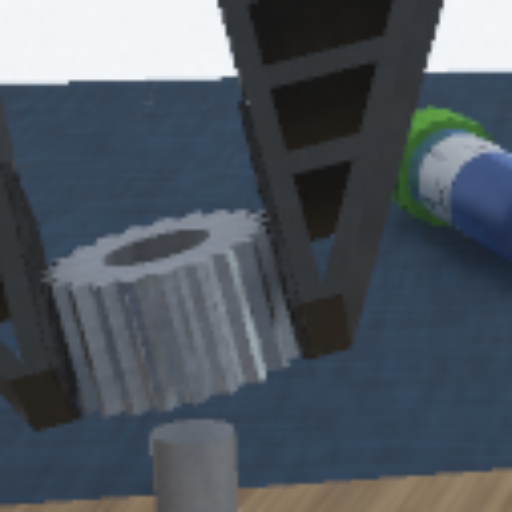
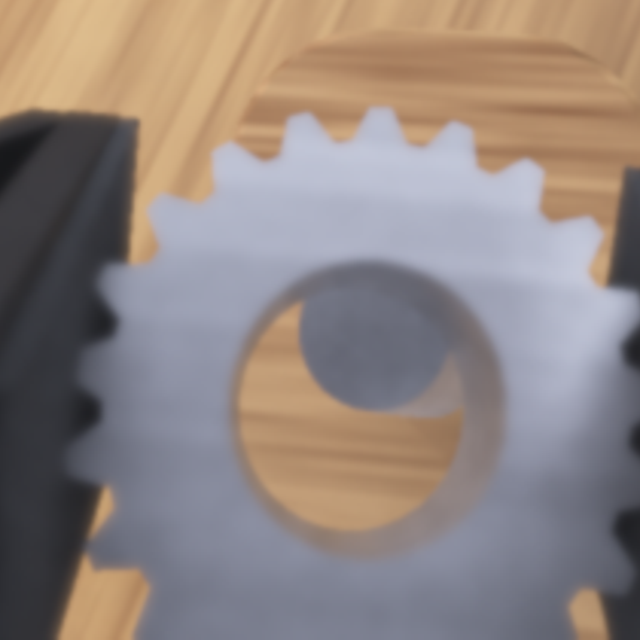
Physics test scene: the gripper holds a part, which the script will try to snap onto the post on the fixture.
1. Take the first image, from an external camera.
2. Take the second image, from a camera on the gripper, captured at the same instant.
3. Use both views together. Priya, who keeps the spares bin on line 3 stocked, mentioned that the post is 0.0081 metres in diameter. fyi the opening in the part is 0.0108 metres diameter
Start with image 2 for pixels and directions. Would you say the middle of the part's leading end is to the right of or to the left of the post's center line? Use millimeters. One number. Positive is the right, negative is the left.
0

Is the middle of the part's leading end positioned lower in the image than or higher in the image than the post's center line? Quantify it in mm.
Lower, 4 mm

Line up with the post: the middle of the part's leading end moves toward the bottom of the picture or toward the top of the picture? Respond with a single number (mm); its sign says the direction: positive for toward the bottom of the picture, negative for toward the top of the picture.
-4

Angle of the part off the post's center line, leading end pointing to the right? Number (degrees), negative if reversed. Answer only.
-11

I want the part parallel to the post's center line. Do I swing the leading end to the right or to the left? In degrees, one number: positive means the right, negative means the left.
+11
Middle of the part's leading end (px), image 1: (189, 372)
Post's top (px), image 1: (192, 431)
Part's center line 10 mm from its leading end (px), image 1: (163, 276)
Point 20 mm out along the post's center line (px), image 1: (181, 230)
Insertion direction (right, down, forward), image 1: [0.04, 0.98, 0.22]
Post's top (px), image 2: (374, 328)
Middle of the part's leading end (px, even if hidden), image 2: (352, 405)
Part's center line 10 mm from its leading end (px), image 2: (364, 403)
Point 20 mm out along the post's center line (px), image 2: (305, 289)
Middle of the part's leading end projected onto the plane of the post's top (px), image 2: (366, 407)
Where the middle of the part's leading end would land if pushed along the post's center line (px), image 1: (192, 420)

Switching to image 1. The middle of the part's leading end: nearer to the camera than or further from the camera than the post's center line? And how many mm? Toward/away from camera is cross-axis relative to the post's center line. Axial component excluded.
Further, 4 mm

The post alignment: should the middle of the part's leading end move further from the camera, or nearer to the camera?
Nearer

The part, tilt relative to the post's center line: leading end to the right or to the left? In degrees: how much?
Right, 11°

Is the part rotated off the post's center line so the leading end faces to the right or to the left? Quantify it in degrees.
Right, 11°
